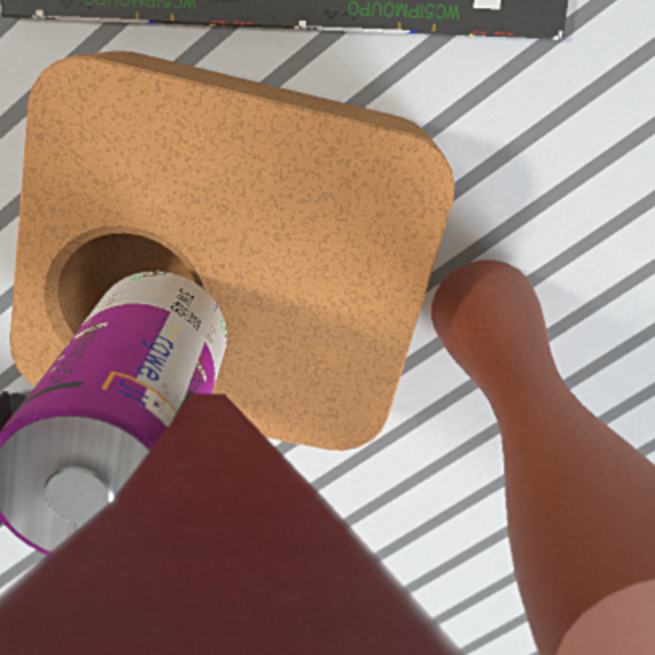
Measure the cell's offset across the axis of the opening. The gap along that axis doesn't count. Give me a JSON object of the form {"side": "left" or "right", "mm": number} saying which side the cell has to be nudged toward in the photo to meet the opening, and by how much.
{"side": "left", "mm": 7.3}

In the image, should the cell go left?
Yes

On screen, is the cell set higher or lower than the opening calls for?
lower

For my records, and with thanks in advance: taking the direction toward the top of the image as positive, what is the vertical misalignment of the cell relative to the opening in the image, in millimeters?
-4.9 mm

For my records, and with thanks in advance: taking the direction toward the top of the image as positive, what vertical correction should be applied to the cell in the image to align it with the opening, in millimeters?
+4.9 mm

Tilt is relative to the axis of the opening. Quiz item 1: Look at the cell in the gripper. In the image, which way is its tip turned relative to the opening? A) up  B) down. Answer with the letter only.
A
